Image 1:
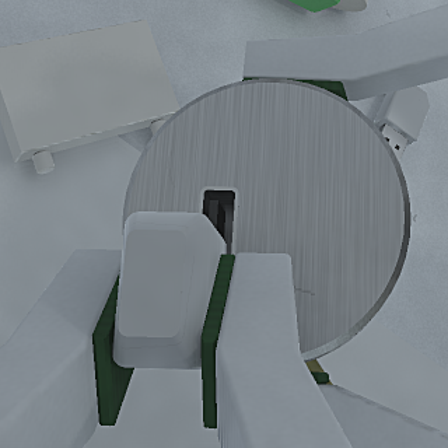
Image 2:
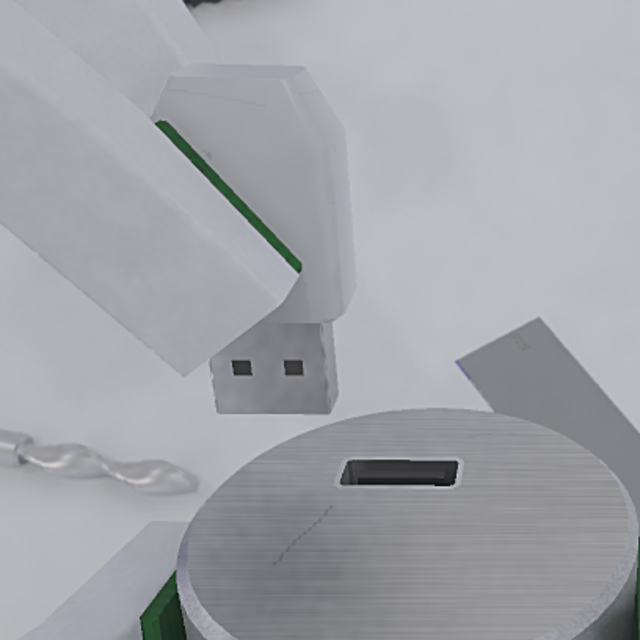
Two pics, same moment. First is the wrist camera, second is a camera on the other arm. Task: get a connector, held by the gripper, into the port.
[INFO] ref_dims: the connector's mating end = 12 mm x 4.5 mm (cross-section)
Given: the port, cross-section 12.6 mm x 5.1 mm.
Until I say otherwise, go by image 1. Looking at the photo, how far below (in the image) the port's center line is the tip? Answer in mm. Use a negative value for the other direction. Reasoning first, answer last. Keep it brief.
Tip at [198, 307], port at [217, 229]
Gap along the axis ≈ 8.0 mm
Pushed straight in, it lands at [205, 311]
Its miss has a component of 82.2 px toward the bottom of the picture
Scale that way ≈ 6.49 px/mm
Offset = 82.2 / 6.49 = 12.7 mm
Answer: 12.7
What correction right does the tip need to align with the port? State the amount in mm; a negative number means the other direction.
1.3
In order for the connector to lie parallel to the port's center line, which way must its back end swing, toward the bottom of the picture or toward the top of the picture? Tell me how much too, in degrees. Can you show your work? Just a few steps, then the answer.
Tip at [198, 307]
30 mm back along its center line: [161, 287]
If it were straight, that would be at [161, 287]
The difference has a component of 0.0 px toward the bottom of the picture
At about 9.07 px/mm, that's 0.0 / 9.07 = 0.0 mm
Its back end leans asin(0.0 / 30) = 0° that way
Answer: 0°
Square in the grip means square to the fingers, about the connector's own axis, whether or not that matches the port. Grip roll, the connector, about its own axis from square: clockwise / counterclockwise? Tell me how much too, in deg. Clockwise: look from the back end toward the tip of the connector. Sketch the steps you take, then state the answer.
Across its tip, its midline runs from [195, 350] to [201, 265]
Square in the fingers, that would run from [195, 350] to [201, 265]
So it's rolled about 0°
Answer: 0°
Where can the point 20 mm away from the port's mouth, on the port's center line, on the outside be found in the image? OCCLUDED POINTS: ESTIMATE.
[200, 205]
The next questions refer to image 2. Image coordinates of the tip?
[279, 404]
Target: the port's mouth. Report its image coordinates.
[400, 472]
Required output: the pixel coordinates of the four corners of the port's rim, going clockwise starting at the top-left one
[347, 459], [459, 460], [454, 486], [338, 485]
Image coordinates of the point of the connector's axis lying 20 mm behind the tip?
[258, 230]
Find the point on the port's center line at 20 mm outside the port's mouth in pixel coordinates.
[389, 308]
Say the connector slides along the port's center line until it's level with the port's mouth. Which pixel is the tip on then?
[286, 467]
